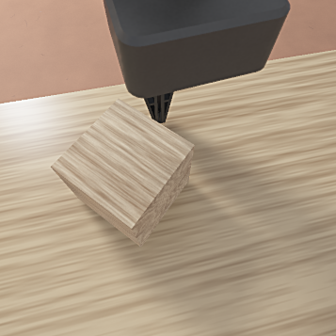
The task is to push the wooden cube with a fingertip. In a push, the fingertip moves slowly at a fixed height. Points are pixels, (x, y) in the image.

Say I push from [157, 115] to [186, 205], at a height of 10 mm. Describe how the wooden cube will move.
It slides, and turns clockwise by about 35° (seen from above).
